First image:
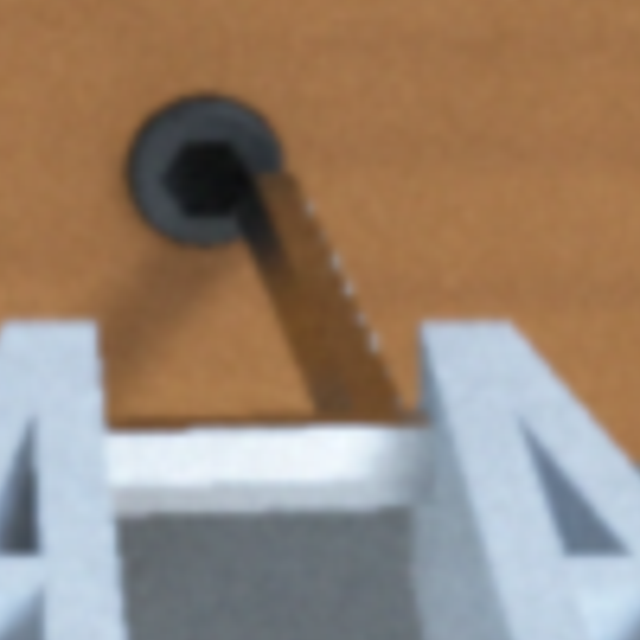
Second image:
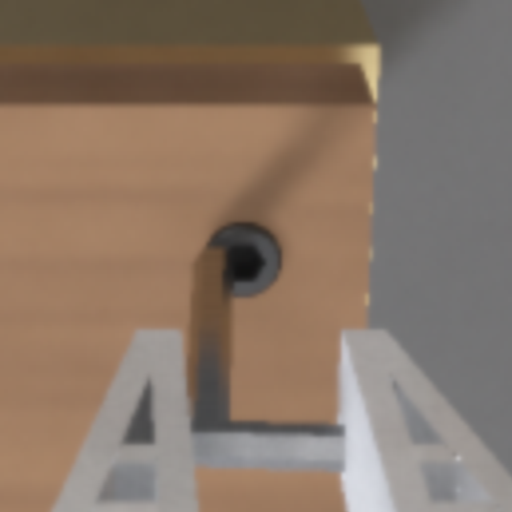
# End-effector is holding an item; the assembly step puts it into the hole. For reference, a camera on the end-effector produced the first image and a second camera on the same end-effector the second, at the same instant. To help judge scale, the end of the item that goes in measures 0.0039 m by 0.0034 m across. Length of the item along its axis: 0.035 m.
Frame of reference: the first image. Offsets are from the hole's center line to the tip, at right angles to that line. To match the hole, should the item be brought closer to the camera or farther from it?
Closer
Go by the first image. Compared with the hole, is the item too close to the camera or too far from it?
Too far
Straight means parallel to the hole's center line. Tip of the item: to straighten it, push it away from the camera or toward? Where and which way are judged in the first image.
Toward
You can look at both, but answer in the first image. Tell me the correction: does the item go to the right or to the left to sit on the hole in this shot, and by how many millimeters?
To the left, 2.8 millimeters
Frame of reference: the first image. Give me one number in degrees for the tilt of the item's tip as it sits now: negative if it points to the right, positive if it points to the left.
+5°
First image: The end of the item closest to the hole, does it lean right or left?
It leans left.
